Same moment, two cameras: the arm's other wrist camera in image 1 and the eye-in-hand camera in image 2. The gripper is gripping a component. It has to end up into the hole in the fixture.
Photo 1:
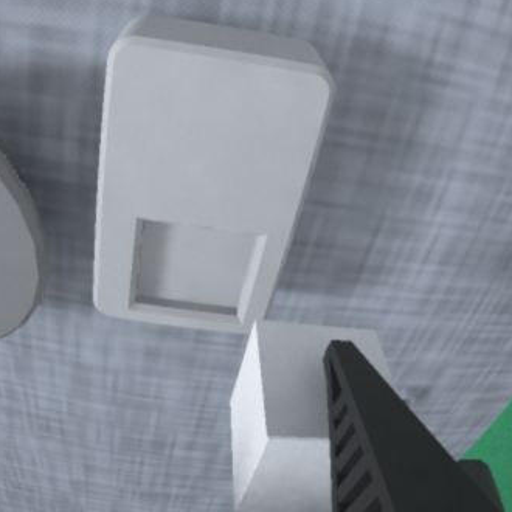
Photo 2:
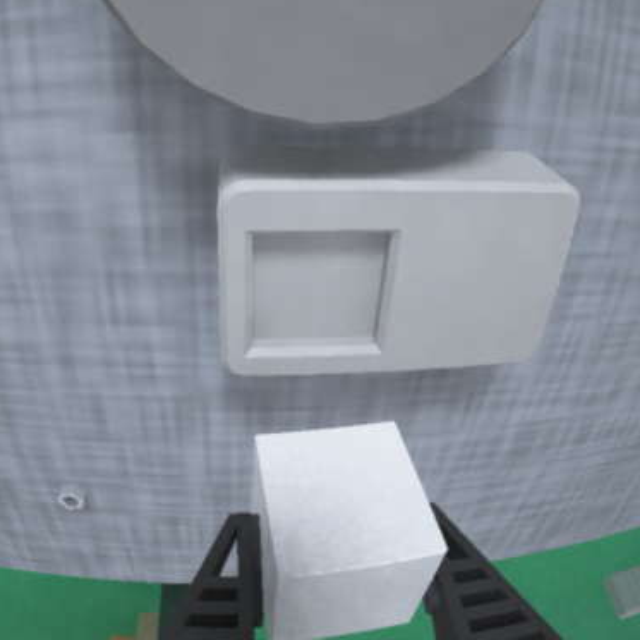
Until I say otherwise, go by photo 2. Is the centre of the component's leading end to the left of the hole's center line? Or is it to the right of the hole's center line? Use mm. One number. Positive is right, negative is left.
-7.5

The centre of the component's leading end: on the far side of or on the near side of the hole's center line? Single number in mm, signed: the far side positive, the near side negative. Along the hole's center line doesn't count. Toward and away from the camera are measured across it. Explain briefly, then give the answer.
Photo 2: leading end at [319, 473], hole at [319, 297]
Photo 1: leading end at [300, 367], hole at [193, 275]
Let g be the gap along the axis, d the offset away from photo 2's camera, and s the offset to the right in photo 2
s ≈ -7.5 mm
In photo 2 it looks 39.0 mm out along the axis: 0.56 g + 0.83 d + 0.04 s = 39.0
In photo 1 it looks 22.5 mm out along the axis: 0.66 g - 0.09 d - 0.75 s = 22.5
Solving: g = 29.3 mm, d = 27.6 mm
Answer: 27.6

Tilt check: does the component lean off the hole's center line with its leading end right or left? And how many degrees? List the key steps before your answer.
Leading end at [319, 473]
30 mm back along its center line: [348, 585]
If it were straight, that would be at [335, 587]
The difference has a component of 13.4 px right
At about 5.22 px/mm, that's 13.4 / 5.22 = 2.6 mm
Its back end leans asin(2.6 / 30) = 5° that way, so its leading end points left
Answer: 5° left
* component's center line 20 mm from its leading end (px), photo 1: [311, 428]
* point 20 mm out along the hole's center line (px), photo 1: [190, 325]
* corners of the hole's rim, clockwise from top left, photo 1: [142, 223], [259, 239], [237, 319], [134, 306]
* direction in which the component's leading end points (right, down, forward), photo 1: [-0.01, -0.37, 0.93]
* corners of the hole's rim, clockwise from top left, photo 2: [252, 237], [393, 236], [376, 348], [251, 352]
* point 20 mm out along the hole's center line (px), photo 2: [332, 350]
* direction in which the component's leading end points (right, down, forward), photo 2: [-0.09, -0.45, 0.89]
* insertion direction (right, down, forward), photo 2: [0.00, -0.45, 0.89]
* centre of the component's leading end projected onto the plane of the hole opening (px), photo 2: [306, 387]
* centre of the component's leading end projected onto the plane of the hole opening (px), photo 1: [288, 290]

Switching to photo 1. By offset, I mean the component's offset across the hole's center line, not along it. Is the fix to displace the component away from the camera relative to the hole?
No

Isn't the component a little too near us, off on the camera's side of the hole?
No
